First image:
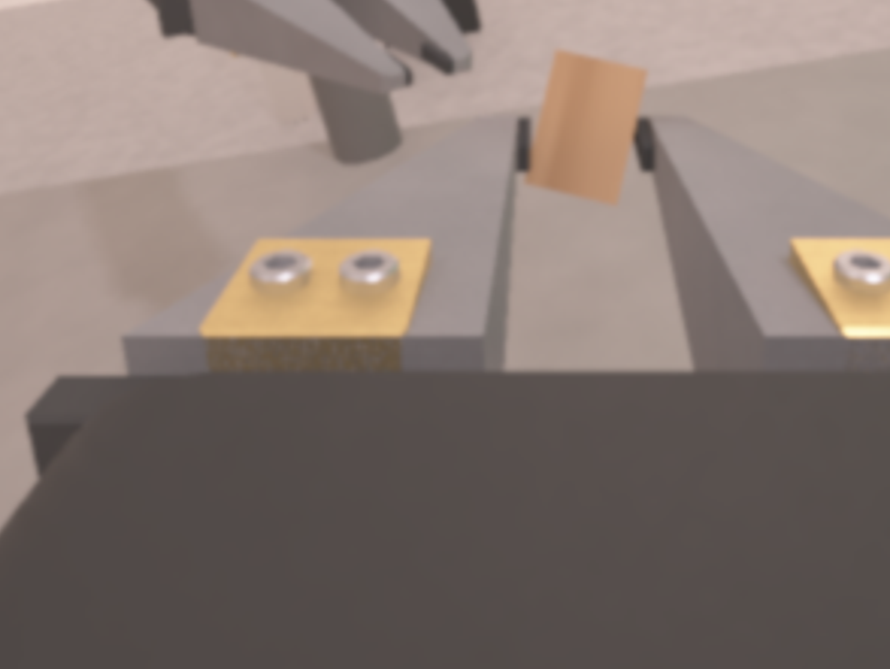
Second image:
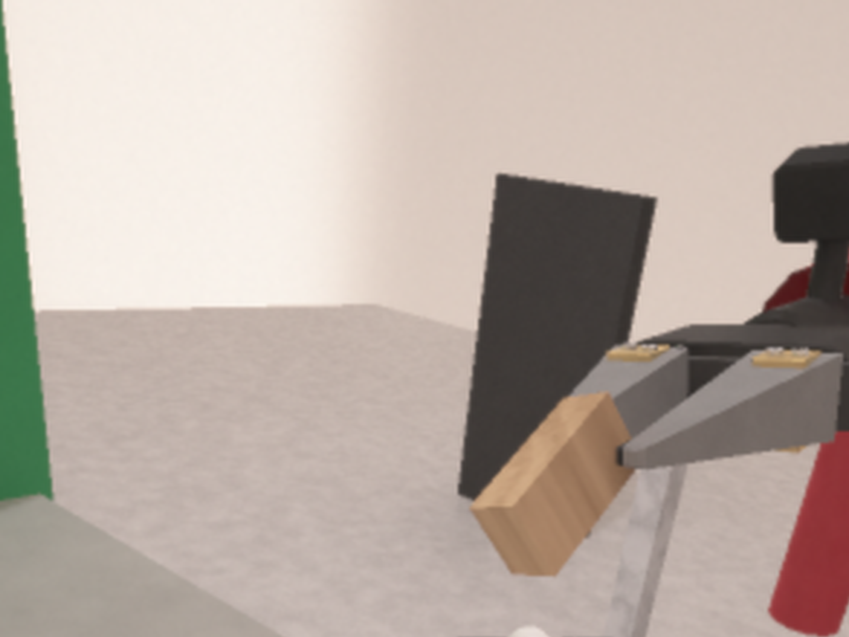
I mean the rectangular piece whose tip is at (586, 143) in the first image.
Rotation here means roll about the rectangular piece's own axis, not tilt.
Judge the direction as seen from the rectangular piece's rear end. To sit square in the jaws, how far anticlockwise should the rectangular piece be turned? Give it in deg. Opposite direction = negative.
13
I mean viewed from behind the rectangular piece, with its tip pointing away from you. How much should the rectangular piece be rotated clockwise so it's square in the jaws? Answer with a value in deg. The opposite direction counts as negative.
-13
